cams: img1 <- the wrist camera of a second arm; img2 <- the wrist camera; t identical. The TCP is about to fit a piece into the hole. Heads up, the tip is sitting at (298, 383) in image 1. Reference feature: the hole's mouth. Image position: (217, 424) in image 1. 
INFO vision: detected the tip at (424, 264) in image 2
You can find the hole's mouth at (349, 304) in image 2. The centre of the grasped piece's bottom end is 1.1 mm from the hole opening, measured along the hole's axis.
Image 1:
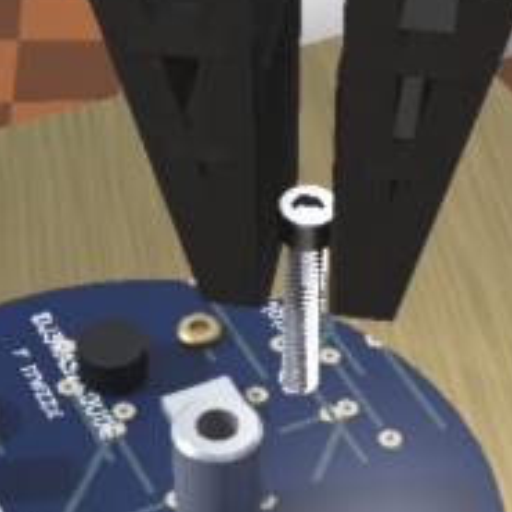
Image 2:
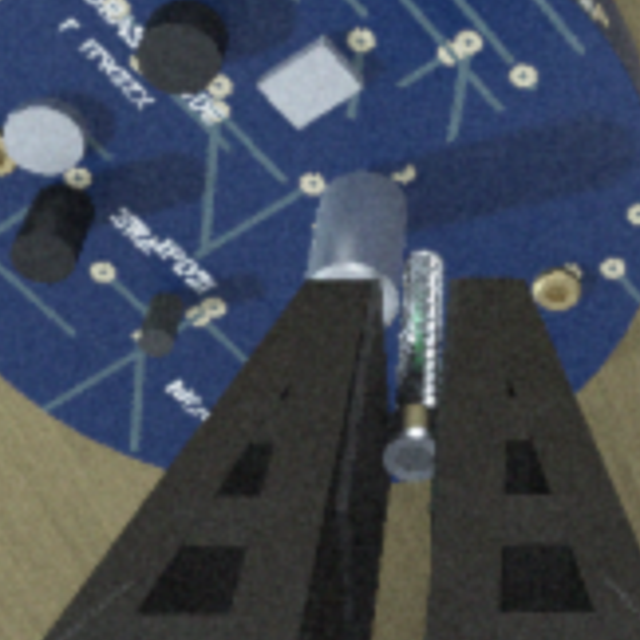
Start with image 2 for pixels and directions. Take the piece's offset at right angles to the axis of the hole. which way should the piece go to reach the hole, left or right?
left

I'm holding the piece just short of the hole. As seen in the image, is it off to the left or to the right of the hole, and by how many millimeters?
To the right, 5.2 mm

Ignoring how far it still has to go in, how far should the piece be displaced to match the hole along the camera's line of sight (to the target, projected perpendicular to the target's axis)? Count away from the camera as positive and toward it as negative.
+5.4 mm

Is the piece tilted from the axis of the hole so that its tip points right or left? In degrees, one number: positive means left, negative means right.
1
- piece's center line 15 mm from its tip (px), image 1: (306, 247)
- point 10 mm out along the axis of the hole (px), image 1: (215, 334)
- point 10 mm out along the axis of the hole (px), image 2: (337, 395)
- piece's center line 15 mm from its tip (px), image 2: (417, 411)
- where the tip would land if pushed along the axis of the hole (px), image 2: (424, 255)
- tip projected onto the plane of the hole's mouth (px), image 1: (298, 392)
